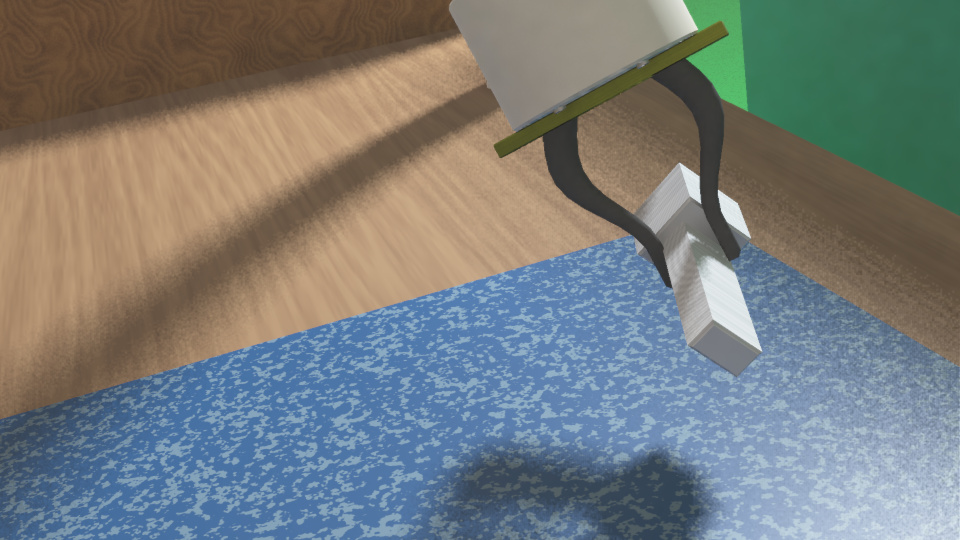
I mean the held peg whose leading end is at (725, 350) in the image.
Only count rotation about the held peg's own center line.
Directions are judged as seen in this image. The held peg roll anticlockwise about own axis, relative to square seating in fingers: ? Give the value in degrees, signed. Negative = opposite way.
22.5
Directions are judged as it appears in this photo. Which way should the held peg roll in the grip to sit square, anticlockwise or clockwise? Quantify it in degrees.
clockwise, 22.5 degrees
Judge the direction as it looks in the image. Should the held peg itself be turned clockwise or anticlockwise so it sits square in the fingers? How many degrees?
clockwise, 22.5 degrees
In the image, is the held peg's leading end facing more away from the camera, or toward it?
toward
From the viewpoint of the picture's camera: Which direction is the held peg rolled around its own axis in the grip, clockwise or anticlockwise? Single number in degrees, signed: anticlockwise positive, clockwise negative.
22.5
